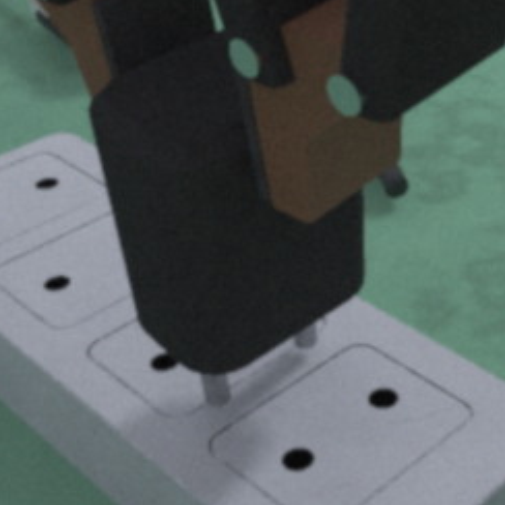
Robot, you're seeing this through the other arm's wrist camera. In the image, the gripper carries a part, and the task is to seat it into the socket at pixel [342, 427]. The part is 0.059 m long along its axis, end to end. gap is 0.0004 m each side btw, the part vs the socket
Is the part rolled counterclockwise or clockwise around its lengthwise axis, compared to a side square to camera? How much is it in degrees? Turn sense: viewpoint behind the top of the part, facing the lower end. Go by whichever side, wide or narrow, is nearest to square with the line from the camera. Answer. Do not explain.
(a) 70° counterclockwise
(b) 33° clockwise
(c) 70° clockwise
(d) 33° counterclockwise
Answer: d
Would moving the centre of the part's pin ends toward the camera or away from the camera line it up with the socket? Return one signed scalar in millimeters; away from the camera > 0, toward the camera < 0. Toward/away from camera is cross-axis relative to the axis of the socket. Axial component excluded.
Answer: -15
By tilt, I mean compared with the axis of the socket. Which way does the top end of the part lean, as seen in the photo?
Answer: Right
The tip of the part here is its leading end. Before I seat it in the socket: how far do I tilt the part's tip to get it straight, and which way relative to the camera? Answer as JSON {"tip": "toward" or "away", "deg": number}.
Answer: {"tip": "toward", "deg": 8}
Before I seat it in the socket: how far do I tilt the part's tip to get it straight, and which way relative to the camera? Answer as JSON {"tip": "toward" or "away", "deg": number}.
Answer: {"tip": "toward", "deg": 8}
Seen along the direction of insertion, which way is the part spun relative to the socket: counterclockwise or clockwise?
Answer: It's spun clockwise.
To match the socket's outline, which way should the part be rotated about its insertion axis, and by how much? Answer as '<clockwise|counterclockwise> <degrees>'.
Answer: counterclockwise 2
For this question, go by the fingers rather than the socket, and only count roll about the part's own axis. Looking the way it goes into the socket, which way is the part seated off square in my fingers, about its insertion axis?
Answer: Clockwise
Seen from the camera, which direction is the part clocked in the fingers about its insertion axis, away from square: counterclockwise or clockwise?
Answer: clockwise
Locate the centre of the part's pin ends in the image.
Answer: (262, 369)
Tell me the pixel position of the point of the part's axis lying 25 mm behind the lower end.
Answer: (249, 262)
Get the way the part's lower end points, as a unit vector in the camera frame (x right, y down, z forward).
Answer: [-0.02, 0.70, 0.72]
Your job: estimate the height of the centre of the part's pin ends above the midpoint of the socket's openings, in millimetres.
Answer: 2
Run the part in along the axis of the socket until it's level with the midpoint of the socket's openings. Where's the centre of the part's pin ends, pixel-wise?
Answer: (263, 376)
